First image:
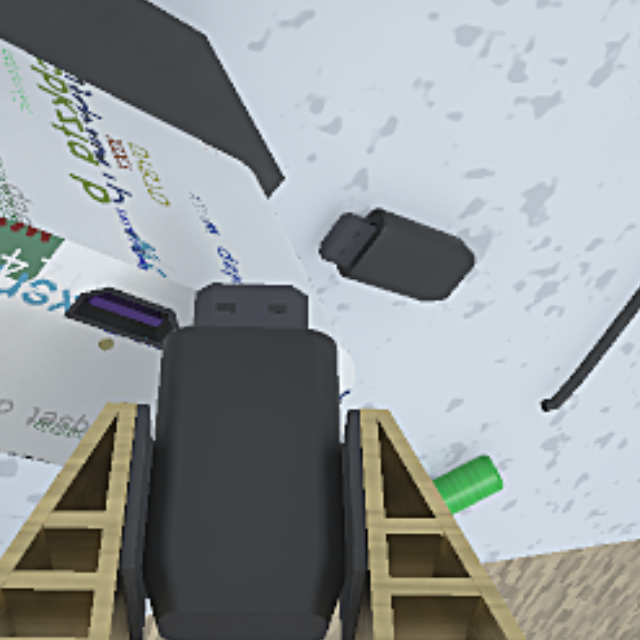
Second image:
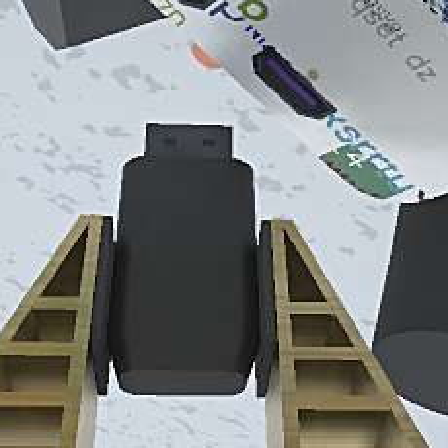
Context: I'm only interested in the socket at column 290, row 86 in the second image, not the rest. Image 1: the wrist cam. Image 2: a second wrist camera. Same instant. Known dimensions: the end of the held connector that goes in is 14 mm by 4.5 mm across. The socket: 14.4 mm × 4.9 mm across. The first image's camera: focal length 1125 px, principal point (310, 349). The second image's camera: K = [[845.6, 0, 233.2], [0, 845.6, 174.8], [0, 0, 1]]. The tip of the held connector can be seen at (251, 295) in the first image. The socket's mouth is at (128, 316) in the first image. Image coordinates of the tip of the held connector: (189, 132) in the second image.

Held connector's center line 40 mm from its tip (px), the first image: (244, 581)
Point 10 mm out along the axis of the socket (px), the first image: (147, 369)
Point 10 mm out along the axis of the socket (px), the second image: (272, 130)
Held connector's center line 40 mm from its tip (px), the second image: (183, 347)
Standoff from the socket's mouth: 9 mm
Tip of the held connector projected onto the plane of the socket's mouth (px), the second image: (207, 96)
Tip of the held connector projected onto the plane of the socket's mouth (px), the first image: (230, 250)
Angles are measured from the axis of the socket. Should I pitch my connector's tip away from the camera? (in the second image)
No.
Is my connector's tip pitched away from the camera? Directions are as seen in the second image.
Yes.
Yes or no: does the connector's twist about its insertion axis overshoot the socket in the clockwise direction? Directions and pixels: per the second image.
No
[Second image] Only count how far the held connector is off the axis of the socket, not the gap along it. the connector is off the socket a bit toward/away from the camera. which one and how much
away, 11 mm
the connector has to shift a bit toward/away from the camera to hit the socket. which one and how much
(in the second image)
toward, 11 mm
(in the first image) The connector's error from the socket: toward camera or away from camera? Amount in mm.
Toward camera, 4 mm.
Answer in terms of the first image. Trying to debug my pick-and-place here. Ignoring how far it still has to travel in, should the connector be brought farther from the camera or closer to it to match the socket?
Farther
